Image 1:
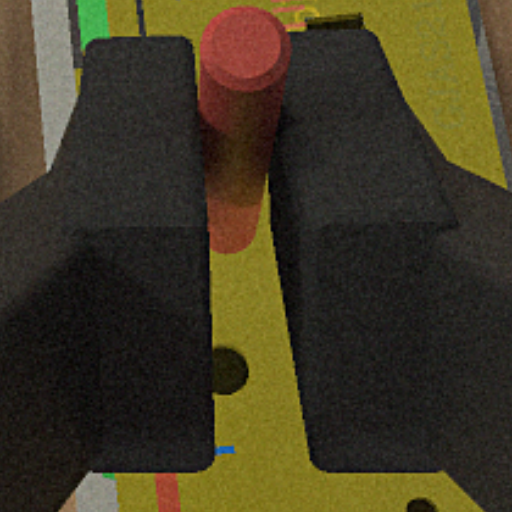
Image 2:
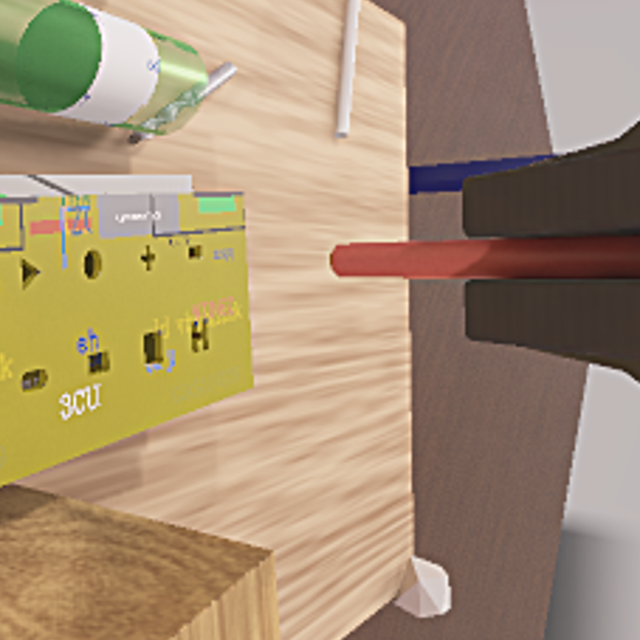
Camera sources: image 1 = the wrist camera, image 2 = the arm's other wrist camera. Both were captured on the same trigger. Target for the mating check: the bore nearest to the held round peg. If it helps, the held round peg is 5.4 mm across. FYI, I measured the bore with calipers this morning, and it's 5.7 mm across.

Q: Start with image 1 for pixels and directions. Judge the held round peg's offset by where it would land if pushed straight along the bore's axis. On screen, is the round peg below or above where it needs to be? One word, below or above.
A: above
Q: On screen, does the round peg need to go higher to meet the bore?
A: No
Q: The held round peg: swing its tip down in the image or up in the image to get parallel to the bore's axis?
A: Down
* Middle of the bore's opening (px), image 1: (223, 369)
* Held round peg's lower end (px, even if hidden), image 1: (226, 225)
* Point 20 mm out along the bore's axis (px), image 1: (227, 327)
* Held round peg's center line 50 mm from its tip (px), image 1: (244, 54)
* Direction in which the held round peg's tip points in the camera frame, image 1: [0.12, 0.34, 0.93]
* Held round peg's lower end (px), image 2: (336, 260)
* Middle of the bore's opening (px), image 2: (93, 264)
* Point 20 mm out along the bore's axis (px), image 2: (188, 264)
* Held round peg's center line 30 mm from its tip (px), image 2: (577, 257)
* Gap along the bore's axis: 43 mm
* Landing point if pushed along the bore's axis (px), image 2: (105, 263)
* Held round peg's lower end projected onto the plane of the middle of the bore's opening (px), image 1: (219, 336)
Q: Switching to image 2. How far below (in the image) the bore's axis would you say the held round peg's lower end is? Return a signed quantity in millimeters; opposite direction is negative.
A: 0
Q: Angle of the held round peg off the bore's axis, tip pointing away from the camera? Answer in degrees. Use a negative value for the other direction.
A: 5
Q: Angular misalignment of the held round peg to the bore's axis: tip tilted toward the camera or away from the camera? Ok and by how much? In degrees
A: Away, 5°
